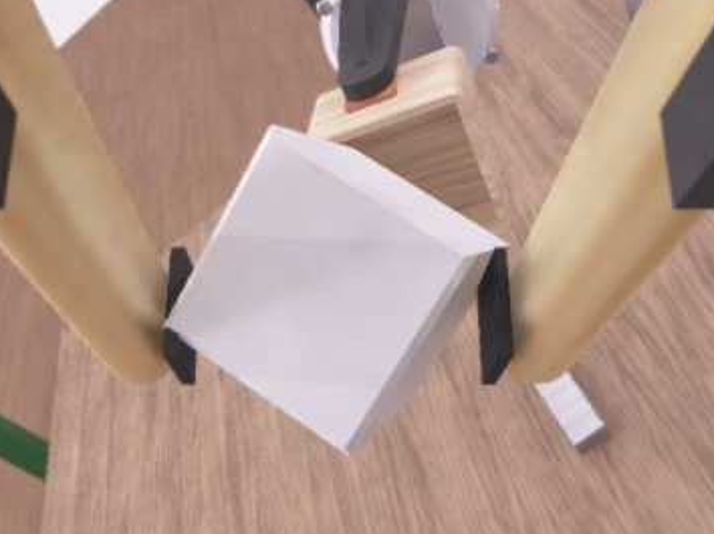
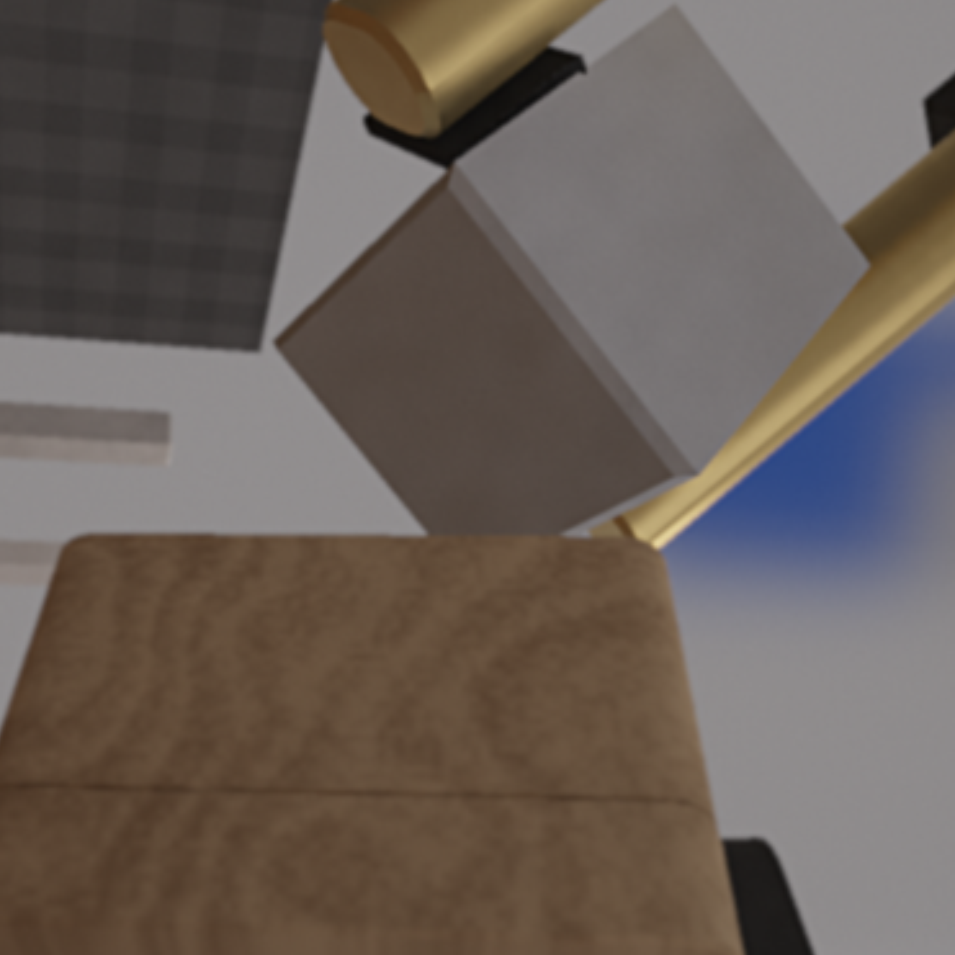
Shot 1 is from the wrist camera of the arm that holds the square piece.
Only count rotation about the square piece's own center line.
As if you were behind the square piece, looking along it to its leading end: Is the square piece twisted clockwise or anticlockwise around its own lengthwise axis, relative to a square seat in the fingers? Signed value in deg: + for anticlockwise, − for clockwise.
-31
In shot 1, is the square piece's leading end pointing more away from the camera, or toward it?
away
